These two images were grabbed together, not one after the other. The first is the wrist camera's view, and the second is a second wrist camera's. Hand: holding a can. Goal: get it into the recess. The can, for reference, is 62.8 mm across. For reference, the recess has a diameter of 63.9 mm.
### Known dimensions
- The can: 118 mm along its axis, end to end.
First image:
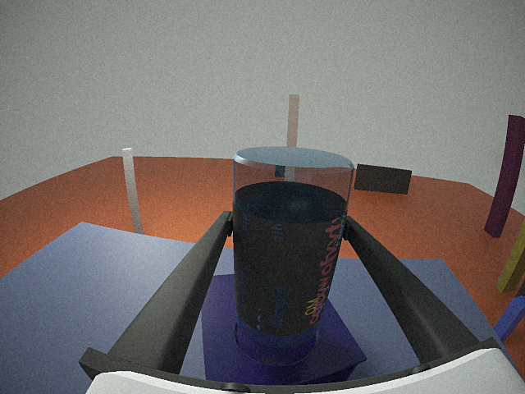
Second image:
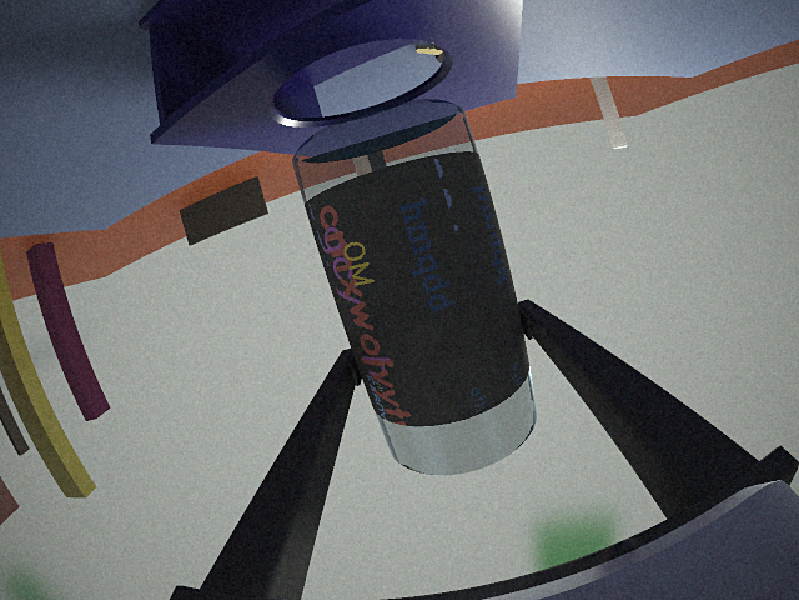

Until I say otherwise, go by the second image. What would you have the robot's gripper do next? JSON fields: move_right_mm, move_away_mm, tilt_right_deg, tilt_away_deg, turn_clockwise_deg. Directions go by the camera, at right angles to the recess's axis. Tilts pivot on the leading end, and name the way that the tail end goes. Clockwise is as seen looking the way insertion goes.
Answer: {"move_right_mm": -0.4, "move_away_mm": 0.0, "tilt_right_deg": 0, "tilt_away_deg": 0, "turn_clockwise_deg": 0}
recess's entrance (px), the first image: (276, 330)
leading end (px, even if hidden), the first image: (278, 316)
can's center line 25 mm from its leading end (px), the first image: (281, 293)
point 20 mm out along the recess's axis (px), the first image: (279, 315)
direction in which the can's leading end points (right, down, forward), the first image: [-0.04, 0.94, 0.34]
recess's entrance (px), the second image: (362, 89)
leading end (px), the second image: (377, 134)
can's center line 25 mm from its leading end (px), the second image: (397, 199)
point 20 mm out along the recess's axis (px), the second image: (377, 138)
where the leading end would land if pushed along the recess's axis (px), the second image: (363, 89)
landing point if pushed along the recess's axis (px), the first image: (276, 330)
